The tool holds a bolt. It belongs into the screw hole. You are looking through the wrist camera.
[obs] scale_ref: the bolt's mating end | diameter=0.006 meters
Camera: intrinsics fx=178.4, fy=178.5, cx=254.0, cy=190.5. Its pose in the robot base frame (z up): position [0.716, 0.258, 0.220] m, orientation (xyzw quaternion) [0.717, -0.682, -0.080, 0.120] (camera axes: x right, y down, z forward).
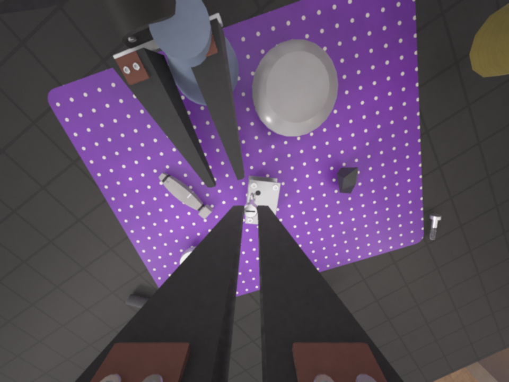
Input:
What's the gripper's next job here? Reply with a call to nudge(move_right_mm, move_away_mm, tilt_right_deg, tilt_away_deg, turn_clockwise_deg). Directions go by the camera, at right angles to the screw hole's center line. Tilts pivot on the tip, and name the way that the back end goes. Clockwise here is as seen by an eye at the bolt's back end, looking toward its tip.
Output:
nudge(5.4, 7.7, 6, -1, 0)
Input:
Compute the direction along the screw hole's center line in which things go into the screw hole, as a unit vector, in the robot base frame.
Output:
[0.00, 0.00, -1.00]
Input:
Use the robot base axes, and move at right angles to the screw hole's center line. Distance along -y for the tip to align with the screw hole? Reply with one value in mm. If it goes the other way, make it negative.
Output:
7.1
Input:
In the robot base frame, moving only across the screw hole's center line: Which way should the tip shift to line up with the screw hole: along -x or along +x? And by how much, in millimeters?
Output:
-x, 6.2 mm
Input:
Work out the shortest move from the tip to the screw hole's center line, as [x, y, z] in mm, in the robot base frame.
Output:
[-6.2, -7.1, 0.0]
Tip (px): (253, 195)
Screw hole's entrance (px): (258, 193)
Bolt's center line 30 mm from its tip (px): (251, 207)
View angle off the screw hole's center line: 17°
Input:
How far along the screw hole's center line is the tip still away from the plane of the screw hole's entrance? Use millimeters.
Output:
Unclear at this size: roughly 10 to 31 mm. A closer look would settle it.
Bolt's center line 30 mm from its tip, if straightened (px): (254, 206)
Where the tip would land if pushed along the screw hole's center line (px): (252, 187)
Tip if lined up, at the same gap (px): (259, 201)
